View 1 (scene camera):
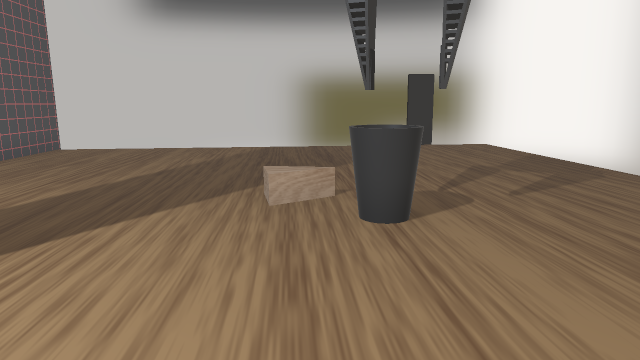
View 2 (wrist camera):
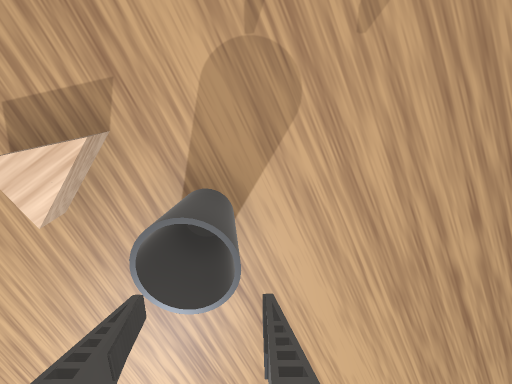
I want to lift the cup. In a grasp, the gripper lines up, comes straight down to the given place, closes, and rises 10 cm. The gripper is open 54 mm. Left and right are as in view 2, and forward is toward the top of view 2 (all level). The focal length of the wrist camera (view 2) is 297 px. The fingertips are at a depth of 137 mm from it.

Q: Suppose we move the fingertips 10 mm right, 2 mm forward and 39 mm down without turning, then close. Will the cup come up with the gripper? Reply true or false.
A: true

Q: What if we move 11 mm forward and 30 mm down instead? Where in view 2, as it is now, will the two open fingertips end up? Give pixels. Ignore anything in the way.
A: [161, 252] and [261, 251]

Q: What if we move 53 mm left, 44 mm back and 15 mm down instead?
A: [69, 352] and [166, 351]
